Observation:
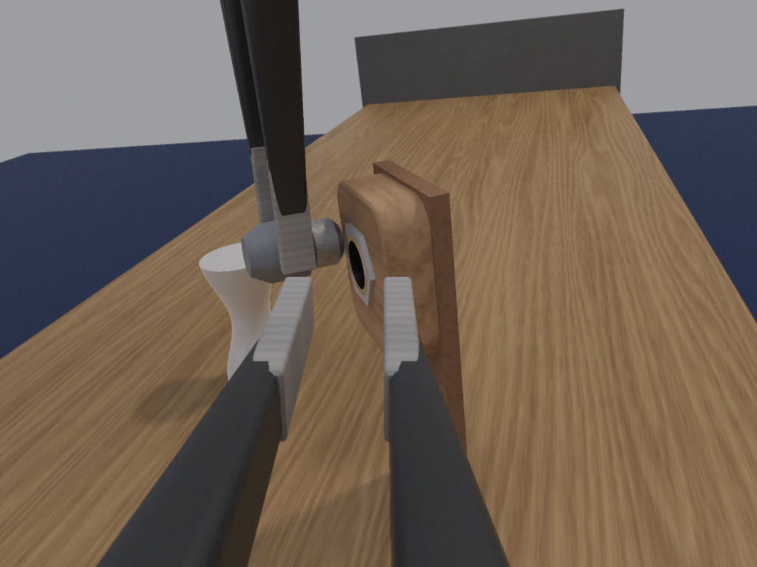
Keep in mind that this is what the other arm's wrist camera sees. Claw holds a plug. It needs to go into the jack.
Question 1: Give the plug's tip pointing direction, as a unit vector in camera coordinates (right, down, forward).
[0.92, -0.20, 0.33]

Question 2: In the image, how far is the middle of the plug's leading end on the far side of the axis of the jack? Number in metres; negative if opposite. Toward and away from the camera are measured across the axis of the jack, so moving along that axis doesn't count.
0.0122

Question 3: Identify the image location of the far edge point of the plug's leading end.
(334, 241)

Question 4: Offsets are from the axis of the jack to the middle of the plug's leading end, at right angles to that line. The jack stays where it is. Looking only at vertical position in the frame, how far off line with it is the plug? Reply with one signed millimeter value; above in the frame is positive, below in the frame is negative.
+10.5 mm

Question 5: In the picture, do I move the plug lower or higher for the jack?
Move it lower in the picture.

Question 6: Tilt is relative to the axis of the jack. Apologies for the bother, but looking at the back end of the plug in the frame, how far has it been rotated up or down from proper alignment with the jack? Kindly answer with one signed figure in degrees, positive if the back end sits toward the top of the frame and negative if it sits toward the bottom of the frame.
+2°

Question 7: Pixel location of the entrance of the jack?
(356, 265)

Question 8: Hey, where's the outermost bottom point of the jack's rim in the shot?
(362, 289)

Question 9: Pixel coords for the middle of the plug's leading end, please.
(338, 239)

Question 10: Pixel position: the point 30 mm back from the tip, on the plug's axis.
(260, 254)

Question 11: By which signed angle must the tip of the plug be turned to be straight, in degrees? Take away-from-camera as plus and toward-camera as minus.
-4°

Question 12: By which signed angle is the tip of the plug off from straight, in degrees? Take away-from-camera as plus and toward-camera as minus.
+4°
